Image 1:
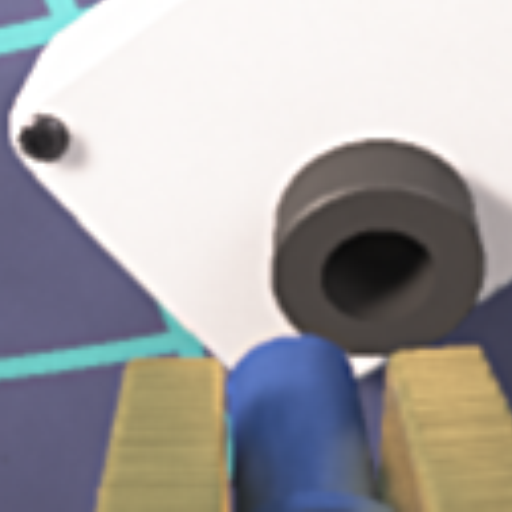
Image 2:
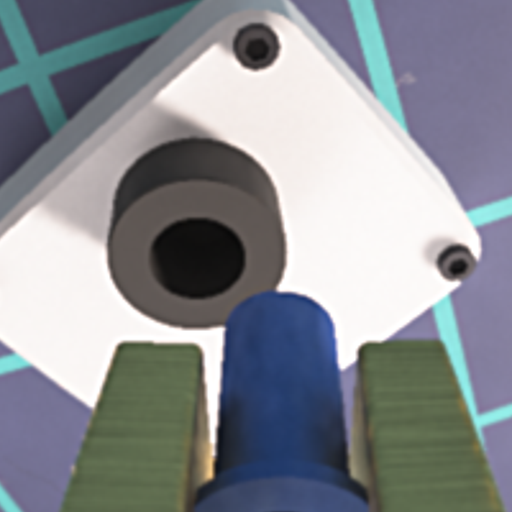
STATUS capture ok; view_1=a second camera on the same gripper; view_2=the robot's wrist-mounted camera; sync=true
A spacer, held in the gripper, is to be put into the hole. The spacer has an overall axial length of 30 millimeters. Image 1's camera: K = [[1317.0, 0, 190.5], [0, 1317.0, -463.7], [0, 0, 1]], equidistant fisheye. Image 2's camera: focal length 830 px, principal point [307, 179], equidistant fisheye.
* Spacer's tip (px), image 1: [292, 383]
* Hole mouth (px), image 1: [378, 276]
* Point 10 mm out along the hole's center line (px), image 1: [381, 323]
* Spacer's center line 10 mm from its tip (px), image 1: [299, 442]
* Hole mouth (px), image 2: [197, 259]
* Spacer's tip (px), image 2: [279, 336]
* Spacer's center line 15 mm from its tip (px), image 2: [280, 427]
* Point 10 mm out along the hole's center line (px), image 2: [198, 303]
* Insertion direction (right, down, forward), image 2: [-0.13, -0.46, 0.88]
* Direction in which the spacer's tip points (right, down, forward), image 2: [-0.03, -0.46, 0.89]
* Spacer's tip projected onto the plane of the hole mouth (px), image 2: [265, 246]
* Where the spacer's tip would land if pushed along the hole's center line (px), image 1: [297, 286]
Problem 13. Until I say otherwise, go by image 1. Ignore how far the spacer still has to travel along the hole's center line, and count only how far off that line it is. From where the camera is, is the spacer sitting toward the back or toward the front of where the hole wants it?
back
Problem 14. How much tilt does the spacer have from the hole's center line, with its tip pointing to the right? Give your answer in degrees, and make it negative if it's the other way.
-5
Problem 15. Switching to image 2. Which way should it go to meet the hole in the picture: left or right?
Left
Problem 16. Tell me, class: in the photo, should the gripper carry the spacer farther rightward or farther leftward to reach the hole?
It should carry it farther leftward.
